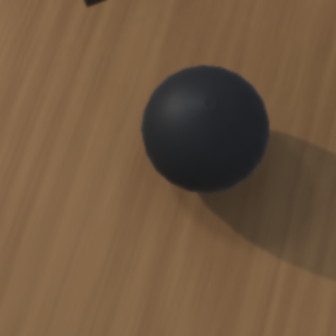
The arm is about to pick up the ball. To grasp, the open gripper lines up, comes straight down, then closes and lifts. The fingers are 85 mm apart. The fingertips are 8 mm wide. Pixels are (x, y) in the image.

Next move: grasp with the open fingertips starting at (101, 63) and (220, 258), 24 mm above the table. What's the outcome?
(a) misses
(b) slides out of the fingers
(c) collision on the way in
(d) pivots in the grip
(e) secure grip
b
